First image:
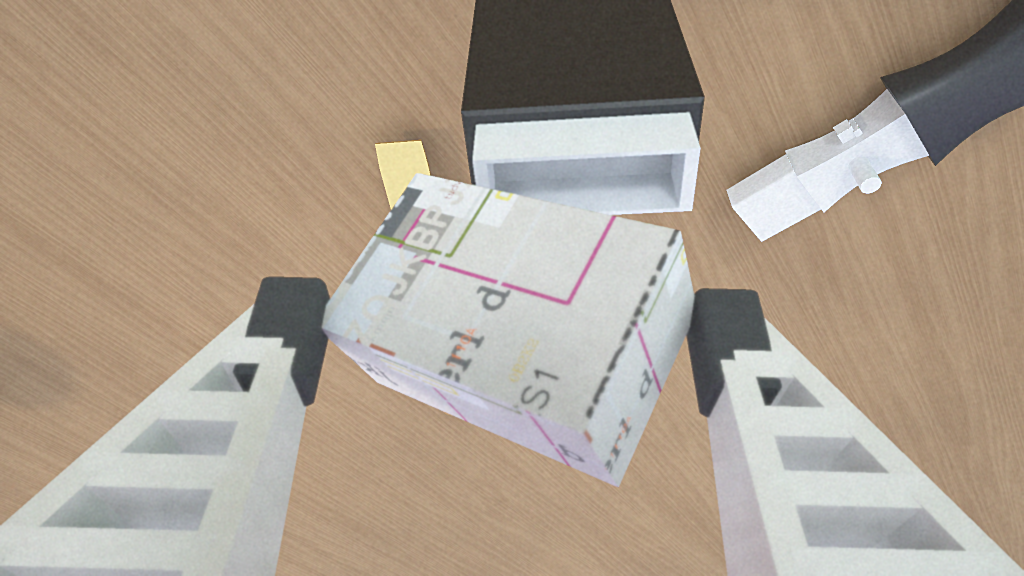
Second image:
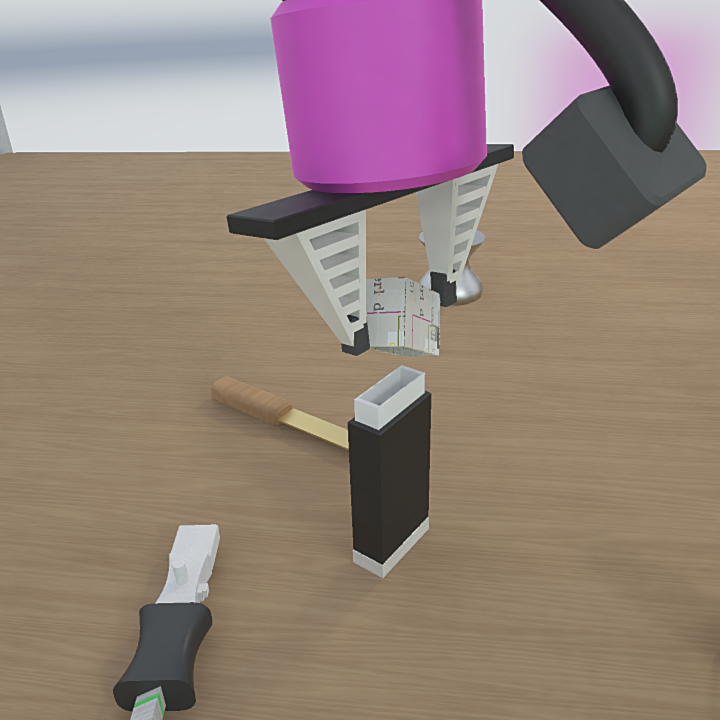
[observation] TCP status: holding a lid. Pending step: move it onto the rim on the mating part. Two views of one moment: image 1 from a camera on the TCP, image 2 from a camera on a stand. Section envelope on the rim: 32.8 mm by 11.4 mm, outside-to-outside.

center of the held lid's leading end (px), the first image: (553, 237)
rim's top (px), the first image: (585, 186)
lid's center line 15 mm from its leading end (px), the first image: (501, 330)
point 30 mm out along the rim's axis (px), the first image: (599, 337)
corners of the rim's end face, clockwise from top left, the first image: (472, 160), (700, 148), (691, 210), (481, 221)
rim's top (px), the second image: (390, 385)
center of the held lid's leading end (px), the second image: (401, 351)
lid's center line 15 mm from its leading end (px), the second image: (402, 313)
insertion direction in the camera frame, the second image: [0.03, 0.88, 0.48]
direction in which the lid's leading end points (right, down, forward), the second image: [-0.03, 1.00, -0.08]
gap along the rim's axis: 13.7 mm
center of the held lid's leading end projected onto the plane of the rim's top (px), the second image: (401, 381)
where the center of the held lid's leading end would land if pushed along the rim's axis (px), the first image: (551, 177)

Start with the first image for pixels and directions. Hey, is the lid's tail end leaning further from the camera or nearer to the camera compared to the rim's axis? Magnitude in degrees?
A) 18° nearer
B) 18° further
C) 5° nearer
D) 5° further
B

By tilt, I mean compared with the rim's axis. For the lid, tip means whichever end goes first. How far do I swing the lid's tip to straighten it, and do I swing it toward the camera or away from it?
18°, away from the camera

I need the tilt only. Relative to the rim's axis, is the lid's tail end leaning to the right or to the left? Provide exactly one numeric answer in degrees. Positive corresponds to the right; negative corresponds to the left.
-29

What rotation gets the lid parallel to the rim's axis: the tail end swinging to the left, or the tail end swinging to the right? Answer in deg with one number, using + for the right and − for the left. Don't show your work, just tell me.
29

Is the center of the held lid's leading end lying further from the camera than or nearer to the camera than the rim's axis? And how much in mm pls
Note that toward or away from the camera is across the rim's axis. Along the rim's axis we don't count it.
2.2 mm nearer

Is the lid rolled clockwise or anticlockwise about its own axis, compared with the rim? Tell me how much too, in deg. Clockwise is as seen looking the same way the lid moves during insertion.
11° anticlockwise

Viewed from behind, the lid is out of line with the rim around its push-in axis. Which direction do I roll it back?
Clockwise

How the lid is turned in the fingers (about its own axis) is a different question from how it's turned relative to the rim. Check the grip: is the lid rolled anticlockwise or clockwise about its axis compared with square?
anticlockwise
